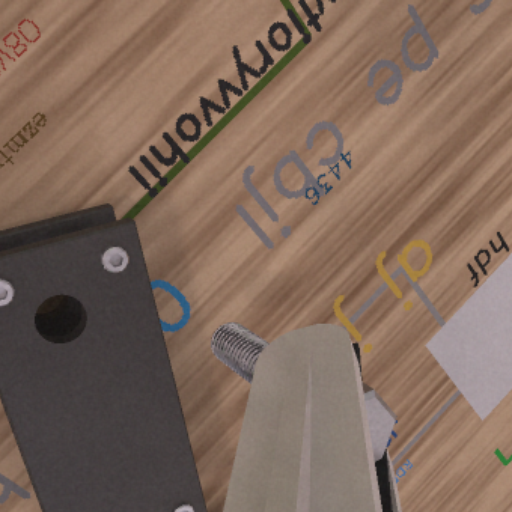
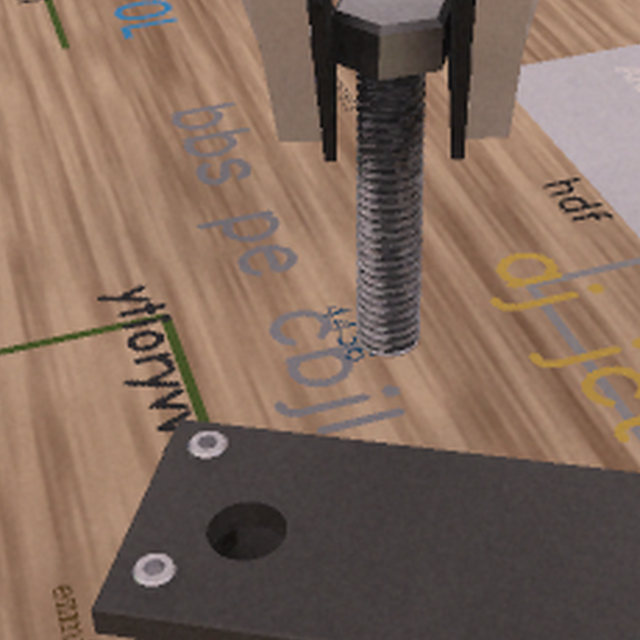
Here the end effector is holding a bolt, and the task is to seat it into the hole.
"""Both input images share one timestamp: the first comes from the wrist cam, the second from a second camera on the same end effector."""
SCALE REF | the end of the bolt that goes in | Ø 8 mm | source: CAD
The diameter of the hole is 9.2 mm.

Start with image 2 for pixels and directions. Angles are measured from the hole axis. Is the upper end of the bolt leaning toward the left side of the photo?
No
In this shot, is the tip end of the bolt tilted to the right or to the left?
It's tilted to the left.
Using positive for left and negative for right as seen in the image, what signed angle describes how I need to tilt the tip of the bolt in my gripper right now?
-2°
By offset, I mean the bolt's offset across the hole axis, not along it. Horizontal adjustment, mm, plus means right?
-18 mm
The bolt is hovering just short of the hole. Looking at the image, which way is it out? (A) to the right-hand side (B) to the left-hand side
A
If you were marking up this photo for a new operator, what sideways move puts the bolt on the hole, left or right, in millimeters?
Left, 18 mm
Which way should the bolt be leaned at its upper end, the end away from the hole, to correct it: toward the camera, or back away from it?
Toward the camera
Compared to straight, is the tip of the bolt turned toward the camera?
Yes
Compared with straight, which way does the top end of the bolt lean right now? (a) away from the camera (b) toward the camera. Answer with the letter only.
a
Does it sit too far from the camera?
Yes.
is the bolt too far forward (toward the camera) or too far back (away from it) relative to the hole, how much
too far back, 24 mm
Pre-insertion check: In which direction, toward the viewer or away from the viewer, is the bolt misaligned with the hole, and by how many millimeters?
Away from the viewer, 24 mm
